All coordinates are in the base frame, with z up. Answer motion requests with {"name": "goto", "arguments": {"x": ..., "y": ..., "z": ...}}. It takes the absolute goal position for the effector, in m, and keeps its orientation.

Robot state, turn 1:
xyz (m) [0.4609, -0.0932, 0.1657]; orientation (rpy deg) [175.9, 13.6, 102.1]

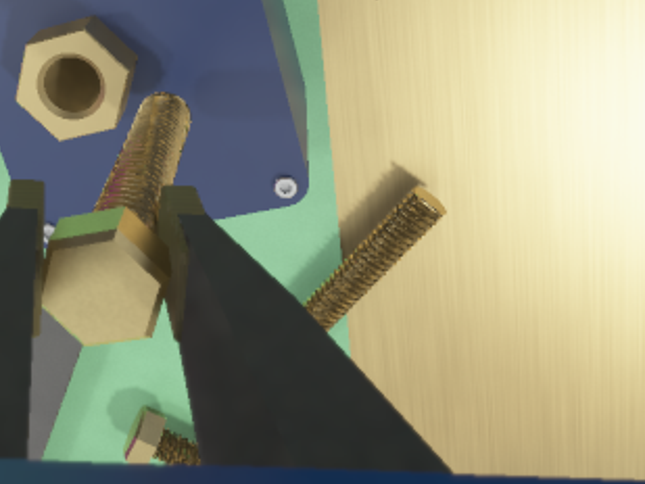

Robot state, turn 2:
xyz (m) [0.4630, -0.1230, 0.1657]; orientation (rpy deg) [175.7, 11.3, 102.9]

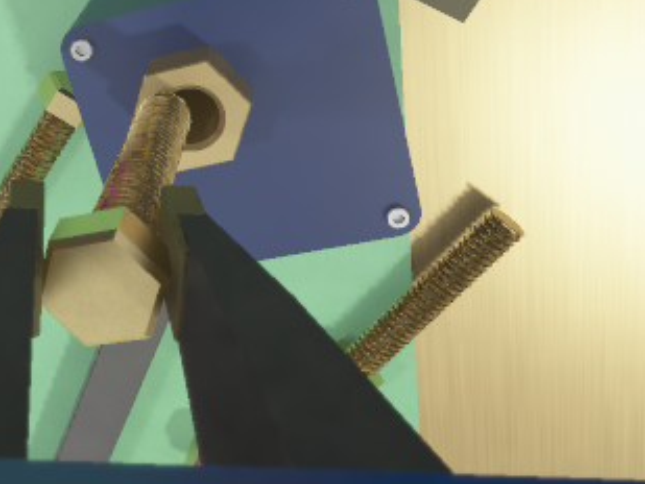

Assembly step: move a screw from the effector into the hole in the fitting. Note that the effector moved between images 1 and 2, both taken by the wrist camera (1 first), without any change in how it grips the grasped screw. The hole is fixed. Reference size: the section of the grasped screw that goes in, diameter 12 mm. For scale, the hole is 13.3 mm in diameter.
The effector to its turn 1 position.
{"name": "goto", "arguments": {"x": 0.4609, "y": -0.0932, "z": 0.1657}}
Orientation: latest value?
[175.7, 11.3, 102.9]
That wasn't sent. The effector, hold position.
{"name": "goto", "arguments": {"x": 0.4630, "y": -0.1230, "z": 0.1657}}
